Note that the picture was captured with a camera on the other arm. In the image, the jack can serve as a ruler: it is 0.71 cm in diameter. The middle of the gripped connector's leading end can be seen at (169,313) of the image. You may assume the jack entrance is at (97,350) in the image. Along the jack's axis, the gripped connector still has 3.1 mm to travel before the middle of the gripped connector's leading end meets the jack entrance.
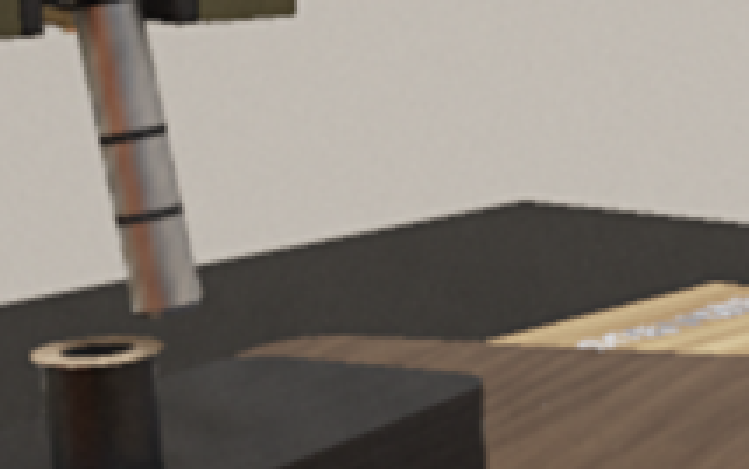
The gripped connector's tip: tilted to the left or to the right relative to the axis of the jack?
Right
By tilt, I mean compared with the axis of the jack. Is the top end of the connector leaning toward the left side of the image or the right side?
Left side
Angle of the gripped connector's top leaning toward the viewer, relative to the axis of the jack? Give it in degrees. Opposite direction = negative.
-3.8
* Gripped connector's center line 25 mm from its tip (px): (115,48)
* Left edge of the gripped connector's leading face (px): (146,318)
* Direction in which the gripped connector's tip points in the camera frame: [0.18, 0.98, 0.11]
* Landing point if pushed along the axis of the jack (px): (172,346)
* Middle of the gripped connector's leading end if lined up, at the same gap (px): (95,317)
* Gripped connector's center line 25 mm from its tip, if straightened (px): (150,45)
